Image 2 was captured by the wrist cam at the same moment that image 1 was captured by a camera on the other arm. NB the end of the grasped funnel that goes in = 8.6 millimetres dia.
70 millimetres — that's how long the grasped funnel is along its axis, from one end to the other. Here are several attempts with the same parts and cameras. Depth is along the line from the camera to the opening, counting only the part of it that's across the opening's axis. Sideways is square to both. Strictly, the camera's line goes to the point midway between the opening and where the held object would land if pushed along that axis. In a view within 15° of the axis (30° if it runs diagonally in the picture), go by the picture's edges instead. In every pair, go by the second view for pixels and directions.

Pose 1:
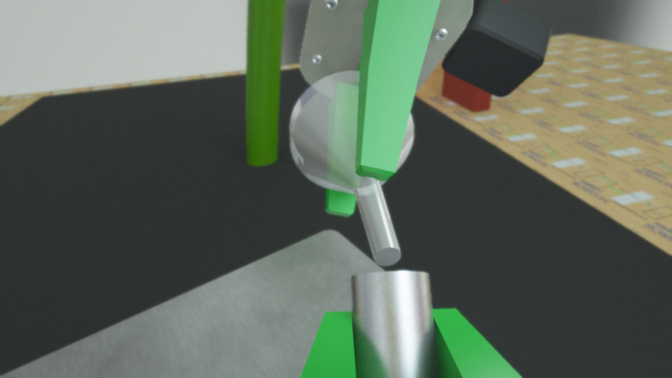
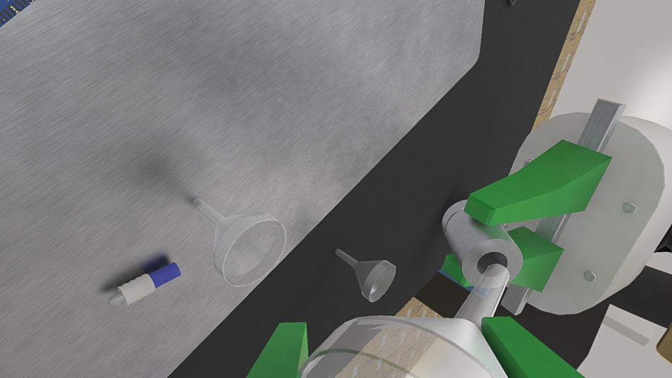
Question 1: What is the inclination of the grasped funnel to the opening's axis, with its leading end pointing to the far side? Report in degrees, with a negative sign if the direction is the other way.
+21
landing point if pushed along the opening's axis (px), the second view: (492, 264)
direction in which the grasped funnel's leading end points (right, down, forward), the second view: [0.59, -0.33, 0.74]
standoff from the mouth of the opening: 5 mm

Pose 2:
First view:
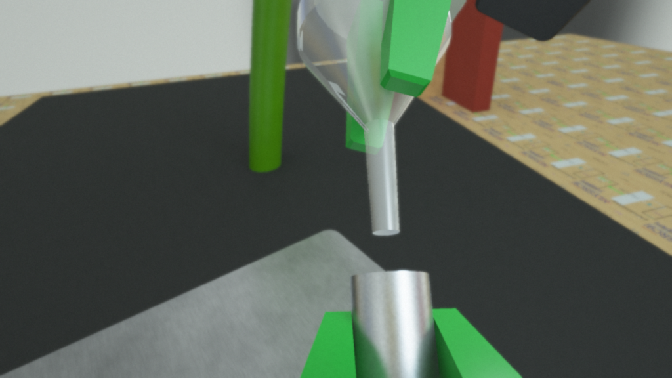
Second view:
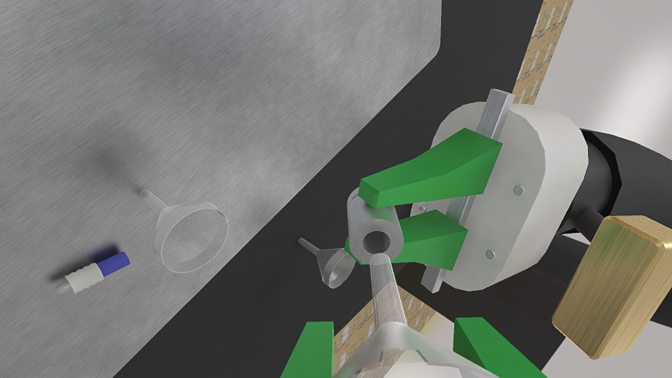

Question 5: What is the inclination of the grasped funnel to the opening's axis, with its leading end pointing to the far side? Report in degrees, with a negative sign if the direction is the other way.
0

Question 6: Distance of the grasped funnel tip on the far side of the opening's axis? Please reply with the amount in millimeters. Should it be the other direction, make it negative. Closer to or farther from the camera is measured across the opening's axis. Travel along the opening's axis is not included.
0
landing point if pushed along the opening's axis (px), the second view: (376, 242)
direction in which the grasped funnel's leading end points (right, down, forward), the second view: [0.00, -0.43, 0.90]
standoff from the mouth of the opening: 11 mm

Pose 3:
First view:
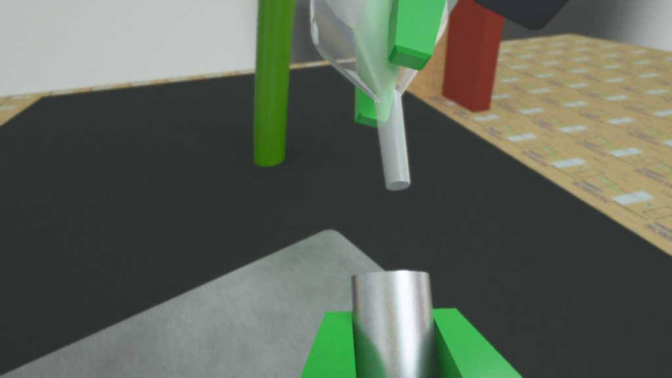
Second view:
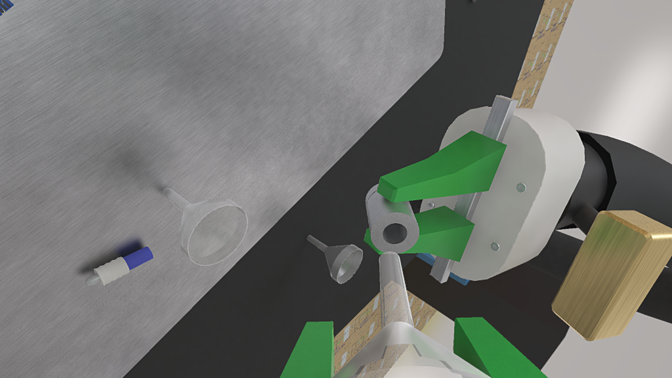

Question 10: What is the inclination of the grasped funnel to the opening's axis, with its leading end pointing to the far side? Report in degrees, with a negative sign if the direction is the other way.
0

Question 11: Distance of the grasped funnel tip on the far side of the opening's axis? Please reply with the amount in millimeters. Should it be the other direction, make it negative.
-8
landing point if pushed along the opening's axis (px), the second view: (380, 219)
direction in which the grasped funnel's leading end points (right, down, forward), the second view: [0.05, -0.45, 0.89]
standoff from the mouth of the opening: 27 mm

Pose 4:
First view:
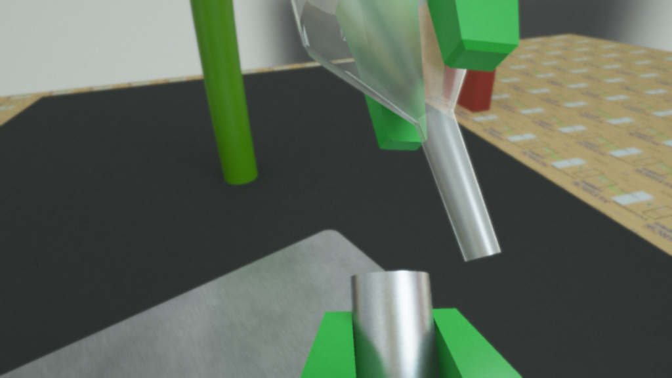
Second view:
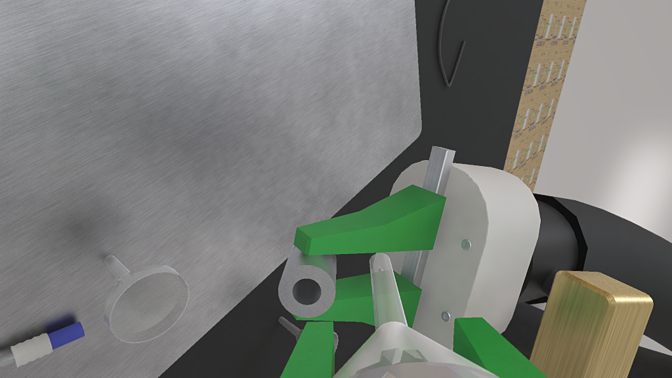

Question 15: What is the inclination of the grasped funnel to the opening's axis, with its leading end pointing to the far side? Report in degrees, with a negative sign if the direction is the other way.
-13

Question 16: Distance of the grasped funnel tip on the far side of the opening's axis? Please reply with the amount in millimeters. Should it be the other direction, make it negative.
-11
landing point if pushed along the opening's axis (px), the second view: (379, 260)
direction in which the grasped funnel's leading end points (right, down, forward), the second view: [0.00, -0.43, 0.90]
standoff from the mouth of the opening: 1 mm
